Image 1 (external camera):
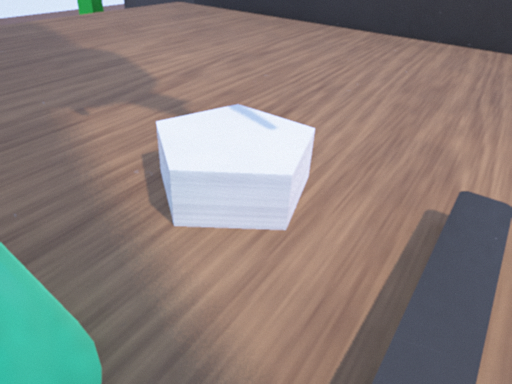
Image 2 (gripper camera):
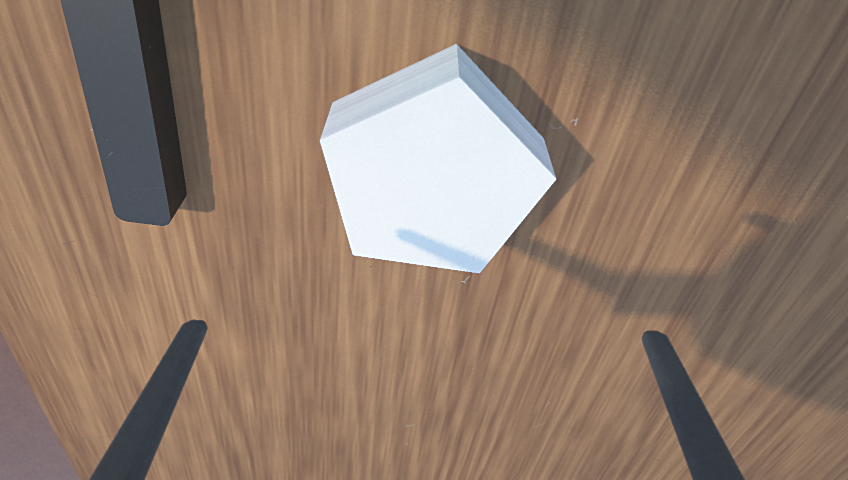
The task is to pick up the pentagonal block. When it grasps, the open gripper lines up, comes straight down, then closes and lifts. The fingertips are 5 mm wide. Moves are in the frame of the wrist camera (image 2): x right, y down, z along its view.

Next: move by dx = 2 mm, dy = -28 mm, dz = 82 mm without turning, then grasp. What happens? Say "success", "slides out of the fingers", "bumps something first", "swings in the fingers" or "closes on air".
success

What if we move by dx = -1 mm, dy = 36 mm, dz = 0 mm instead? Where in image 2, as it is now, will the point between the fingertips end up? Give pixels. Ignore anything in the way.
(420, 477)
